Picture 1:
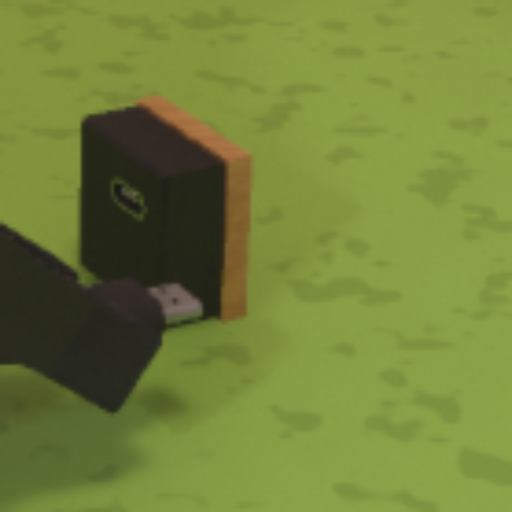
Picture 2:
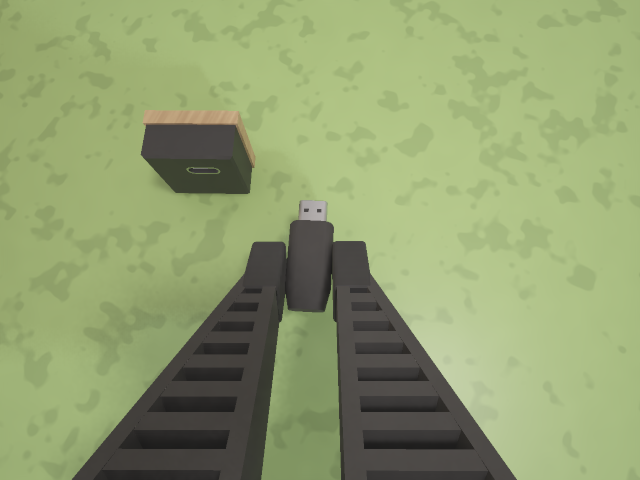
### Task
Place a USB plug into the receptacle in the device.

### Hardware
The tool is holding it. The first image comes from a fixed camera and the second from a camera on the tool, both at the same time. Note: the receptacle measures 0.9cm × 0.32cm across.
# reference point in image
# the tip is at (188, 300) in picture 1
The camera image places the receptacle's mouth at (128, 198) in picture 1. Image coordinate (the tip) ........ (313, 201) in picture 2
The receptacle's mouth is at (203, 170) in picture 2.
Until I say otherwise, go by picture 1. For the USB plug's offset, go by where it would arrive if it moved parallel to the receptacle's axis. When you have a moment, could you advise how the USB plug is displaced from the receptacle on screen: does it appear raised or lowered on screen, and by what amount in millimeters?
Lowered, 16 mm
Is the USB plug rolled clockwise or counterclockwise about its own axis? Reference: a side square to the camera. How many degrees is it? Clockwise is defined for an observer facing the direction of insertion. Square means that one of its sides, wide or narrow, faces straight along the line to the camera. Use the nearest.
Can't tell exactly from this view: somewhere between 44° clockwise and 15° clockwise. A closer look or another angle would help.
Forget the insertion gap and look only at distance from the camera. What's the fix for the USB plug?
Move it away from the camera.
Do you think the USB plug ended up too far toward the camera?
Yes
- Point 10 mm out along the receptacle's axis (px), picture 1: (70, 211)
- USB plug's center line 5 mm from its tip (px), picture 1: (157, 306)
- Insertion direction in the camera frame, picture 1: [0.83, -0.13, 0.54]
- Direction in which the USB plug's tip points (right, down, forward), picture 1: [0.85, -0.09, 0.52]
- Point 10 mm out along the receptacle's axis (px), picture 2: (199, 201)
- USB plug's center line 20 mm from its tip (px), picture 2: (309, 268)
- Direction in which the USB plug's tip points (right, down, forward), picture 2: [0.06, -0.94, 0.33]
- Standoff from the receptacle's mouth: 9 mm
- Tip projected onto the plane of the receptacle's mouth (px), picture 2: (314, 172)
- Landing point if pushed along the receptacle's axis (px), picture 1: (245, 286)
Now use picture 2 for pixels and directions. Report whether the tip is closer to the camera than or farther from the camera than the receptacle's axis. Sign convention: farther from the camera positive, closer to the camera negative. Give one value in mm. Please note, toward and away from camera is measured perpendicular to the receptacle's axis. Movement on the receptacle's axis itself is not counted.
-7
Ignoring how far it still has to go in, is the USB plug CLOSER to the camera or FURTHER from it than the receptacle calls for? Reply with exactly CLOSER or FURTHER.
CLOSER
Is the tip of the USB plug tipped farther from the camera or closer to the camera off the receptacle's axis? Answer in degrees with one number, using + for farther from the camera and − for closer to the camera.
2
